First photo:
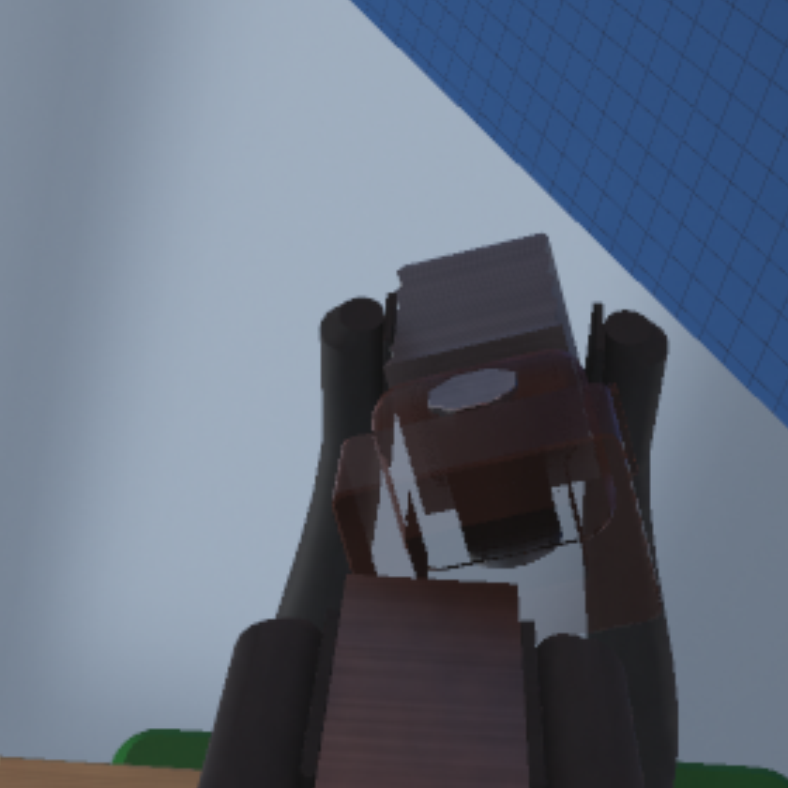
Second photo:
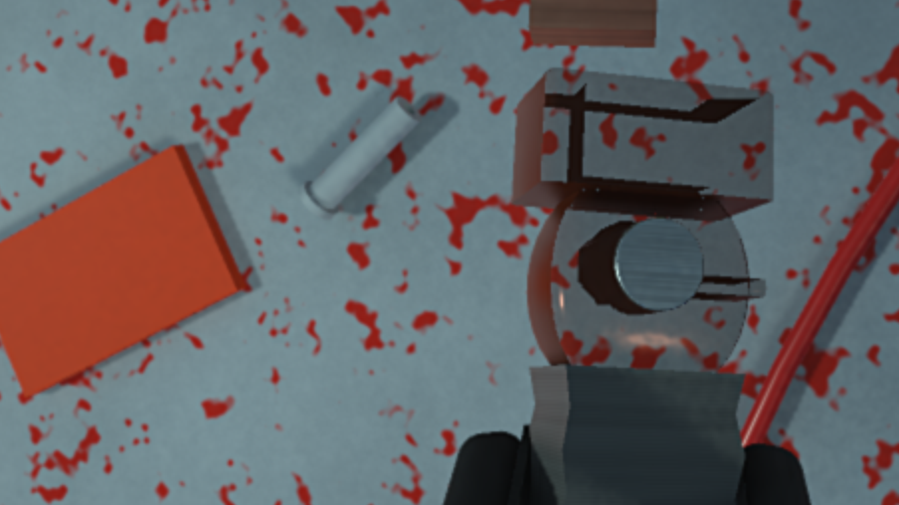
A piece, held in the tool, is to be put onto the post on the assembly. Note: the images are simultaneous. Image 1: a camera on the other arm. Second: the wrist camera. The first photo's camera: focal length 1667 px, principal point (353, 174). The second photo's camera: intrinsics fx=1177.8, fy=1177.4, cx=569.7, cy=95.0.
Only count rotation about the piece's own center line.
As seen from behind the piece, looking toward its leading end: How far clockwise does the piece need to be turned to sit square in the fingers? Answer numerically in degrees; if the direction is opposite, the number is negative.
-16.9

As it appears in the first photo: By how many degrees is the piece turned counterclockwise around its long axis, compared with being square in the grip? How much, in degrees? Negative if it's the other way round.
16.9

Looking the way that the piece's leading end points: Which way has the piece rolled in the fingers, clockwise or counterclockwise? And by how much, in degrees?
Clockwise, 16.9°

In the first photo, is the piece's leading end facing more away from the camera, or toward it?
Toward

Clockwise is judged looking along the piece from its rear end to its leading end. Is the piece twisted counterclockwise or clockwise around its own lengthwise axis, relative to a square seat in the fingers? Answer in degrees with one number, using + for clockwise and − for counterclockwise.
16.9
